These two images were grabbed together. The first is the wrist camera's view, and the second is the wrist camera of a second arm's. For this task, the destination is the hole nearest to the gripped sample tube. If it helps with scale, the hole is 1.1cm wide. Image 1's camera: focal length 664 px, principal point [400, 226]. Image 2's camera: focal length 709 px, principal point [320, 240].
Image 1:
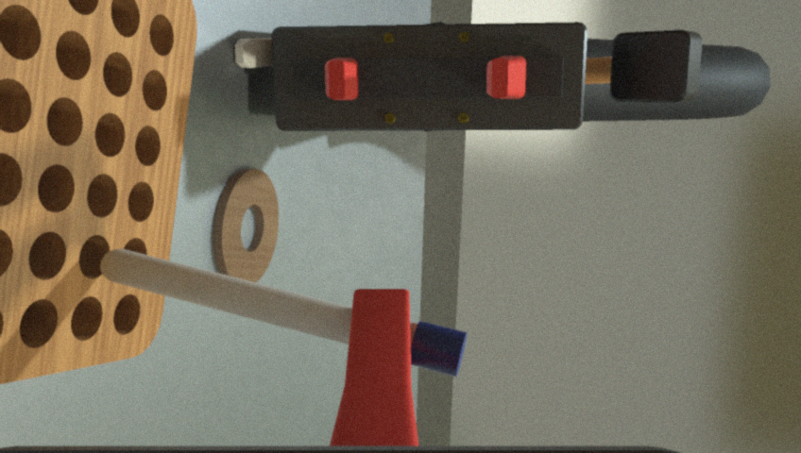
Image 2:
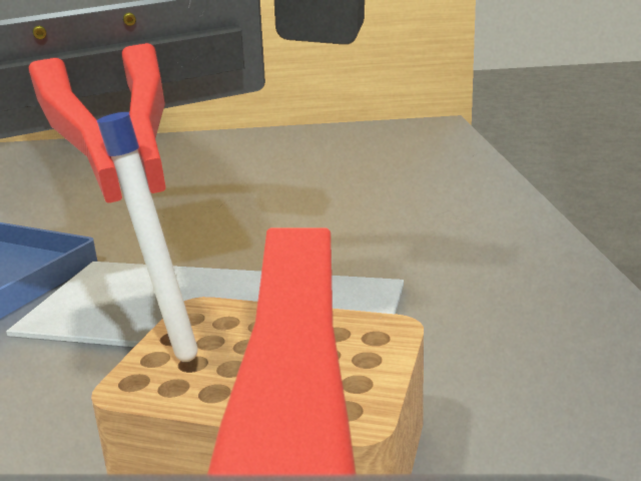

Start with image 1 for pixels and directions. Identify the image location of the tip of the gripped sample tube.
[104, 262]

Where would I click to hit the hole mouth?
[95, 257]

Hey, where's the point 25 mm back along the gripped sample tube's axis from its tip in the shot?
[195, 285]

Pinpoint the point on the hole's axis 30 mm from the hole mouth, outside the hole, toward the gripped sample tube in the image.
[203, 270]

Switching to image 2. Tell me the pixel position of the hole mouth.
[193, 364]

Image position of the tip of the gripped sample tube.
[188, 359]

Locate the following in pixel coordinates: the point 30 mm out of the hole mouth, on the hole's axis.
[182, 289]

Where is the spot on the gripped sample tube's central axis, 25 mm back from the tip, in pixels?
[170, 299]

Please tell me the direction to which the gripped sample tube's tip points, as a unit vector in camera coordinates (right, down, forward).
[0.18, 0.89, 0.41]

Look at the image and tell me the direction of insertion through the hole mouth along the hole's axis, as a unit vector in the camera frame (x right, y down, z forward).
[0.05, 0.92, 0.39]

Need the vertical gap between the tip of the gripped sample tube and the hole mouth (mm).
2.3

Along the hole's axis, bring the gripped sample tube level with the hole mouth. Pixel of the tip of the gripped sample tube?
[189, 364]

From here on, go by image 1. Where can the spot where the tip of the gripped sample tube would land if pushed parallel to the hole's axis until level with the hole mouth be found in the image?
[96, 260]

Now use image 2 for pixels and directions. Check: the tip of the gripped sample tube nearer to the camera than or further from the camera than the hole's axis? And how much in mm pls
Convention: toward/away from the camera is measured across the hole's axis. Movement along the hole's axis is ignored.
0.1 mm nearer

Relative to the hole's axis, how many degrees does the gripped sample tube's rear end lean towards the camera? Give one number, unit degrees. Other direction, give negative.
0

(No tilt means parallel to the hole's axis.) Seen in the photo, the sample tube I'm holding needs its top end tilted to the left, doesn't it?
No
